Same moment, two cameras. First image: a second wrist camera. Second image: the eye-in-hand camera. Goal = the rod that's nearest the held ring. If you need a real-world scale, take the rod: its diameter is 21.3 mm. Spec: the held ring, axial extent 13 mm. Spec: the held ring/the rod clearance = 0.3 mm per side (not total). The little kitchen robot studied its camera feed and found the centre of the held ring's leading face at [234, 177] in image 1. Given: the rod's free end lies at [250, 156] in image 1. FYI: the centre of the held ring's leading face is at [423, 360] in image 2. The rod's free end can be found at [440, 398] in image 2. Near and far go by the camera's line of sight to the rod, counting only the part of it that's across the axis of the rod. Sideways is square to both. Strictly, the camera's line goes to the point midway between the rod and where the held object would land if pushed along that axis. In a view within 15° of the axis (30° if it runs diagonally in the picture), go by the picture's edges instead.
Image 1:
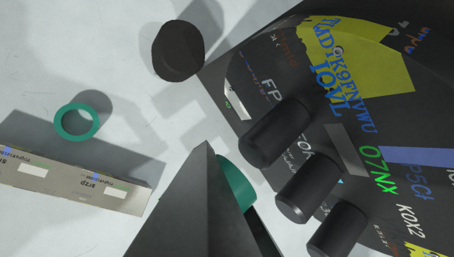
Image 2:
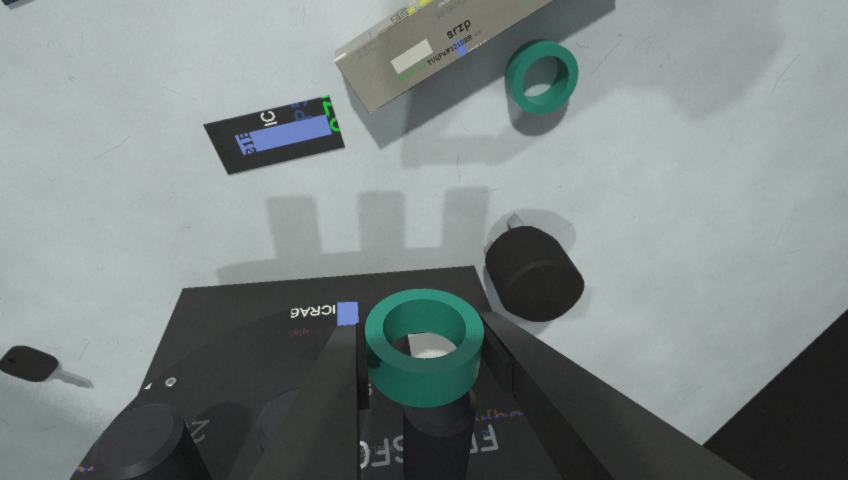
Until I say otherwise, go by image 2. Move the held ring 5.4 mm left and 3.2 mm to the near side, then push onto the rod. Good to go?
No. That move goes the wrong way. Swing the held ring's back end 2° to the near side, pivoting on its leading end. Shift the held ring 5.4 mm right and 3.2 mm to the near side. Then guide it straight on.
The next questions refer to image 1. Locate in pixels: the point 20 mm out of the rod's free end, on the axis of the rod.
[222, 182]
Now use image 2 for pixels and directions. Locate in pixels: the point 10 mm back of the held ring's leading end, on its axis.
[424, 334]
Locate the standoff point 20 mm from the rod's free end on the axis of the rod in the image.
[443, 350]
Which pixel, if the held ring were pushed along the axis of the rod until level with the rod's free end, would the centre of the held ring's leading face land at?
[422, 387]
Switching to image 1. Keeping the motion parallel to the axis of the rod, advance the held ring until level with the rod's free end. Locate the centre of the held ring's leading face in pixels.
[250, 162]
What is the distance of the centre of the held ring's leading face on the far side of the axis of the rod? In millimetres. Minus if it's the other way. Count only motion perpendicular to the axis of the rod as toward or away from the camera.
+5.9
